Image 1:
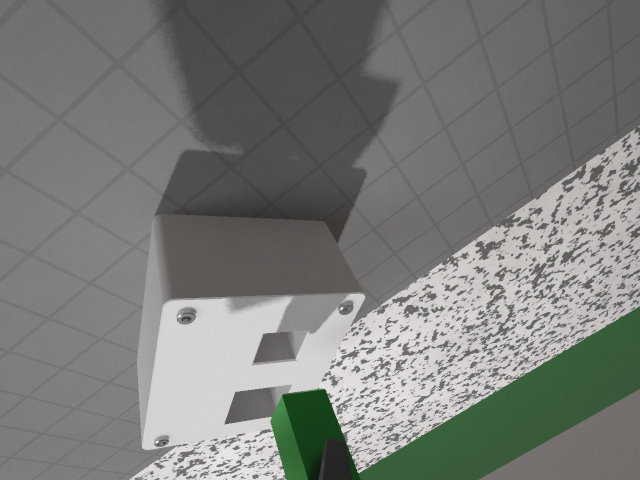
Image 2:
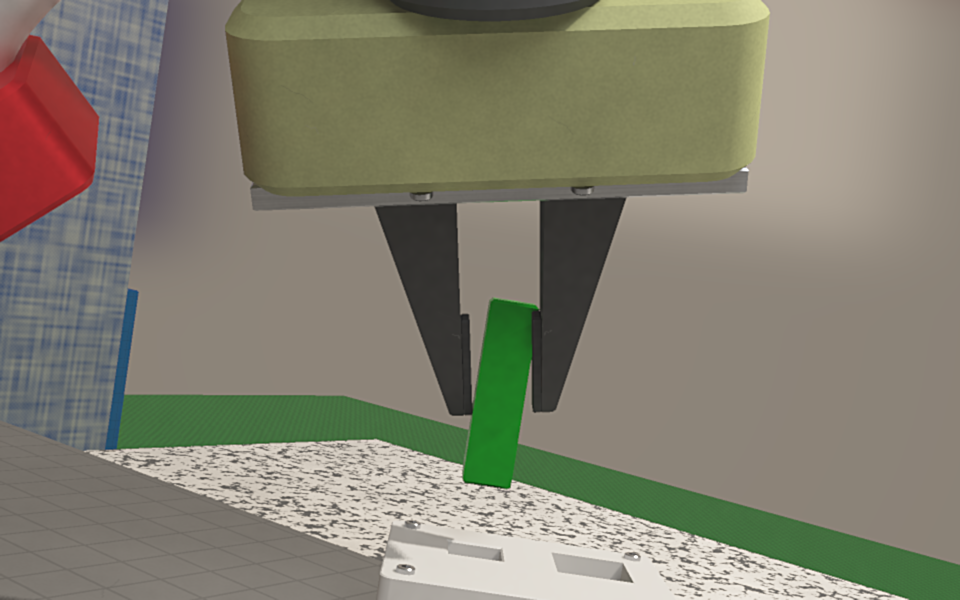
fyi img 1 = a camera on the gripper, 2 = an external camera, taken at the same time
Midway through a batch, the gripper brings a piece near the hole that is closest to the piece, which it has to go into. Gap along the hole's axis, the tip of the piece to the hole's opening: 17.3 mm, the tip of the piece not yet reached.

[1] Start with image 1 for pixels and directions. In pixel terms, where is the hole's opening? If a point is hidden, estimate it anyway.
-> (281, 347)
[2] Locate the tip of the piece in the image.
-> (296, 402)
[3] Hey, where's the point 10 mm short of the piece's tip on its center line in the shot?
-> (308, 439)
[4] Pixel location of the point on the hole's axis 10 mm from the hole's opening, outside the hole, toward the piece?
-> (291, 377)
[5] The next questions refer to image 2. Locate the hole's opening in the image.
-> (474, 550)
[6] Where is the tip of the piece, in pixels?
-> (485, 482)
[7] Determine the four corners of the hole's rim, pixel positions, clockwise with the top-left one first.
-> (448, 539), (500, 547), (502, 561), (448, 553)
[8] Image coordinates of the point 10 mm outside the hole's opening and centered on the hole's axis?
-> (481, 510)
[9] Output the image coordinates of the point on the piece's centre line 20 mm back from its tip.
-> (498, 402)
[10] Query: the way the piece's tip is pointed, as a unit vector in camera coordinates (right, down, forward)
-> [-0.16, 0.99, 0.03]
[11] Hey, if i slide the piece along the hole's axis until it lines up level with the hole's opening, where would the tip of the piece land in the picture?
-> (474, 551)
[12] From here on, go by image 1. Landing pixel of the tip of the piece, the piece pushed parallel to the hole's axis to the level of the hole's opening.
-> (278, 348)
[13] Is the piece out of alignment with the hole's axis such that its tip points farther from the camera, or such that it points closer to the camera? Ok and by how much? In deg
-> 0.4° closer
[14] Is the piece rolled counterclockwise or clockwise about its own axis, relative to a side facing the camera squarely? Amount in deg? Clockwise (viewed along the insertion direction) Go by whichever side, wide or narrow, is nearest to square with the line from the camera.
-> 25.5° clockwise
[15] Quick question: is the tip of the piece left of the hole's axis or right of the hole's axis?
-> left
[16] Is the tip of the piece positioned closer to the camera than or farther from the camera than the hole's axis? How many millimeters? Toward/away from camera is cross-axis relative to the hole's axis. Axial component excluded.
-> 0.3 mm closer
